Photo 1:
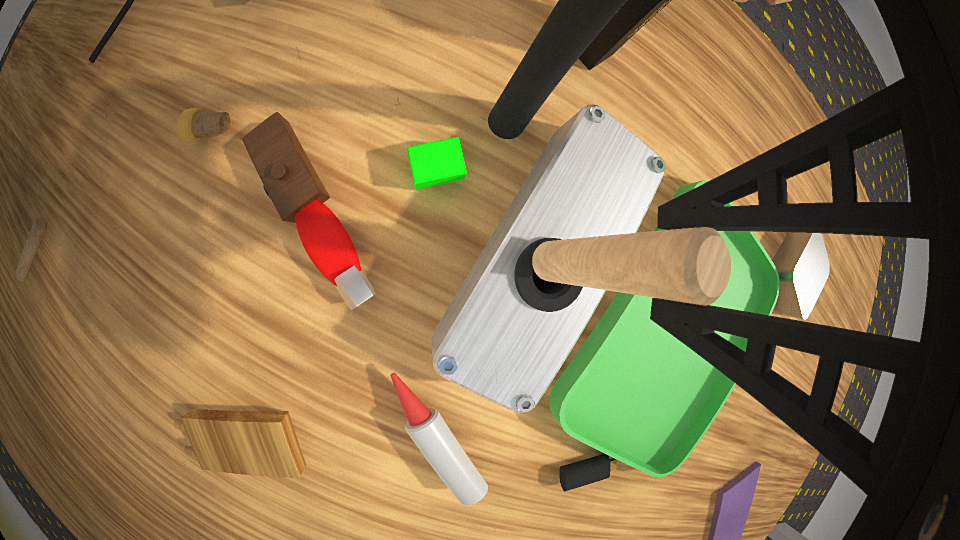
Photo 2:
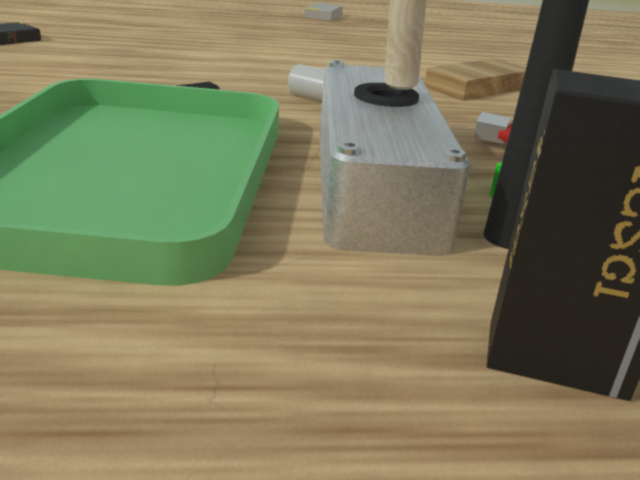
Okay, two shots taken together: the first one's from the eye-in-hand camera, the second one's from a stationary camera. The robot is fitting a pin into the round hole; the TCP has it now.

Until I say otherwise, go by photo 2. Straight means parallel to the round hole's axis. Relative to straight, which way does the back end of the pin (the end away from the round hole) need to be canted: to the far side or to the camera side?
Far side
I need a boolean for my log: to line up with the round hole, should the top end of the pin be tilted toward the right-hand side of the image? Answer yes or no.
yes
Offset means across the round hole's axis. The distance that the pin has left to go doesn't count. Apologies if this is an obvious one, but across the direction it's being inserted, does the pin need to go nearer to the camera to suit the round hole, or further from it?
further
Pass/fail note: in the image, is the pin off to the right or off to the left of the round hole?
Off to the right
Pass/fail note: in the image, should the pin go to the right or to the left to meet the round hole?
To the left
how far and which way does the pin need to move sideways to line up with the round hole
5.2 mm left
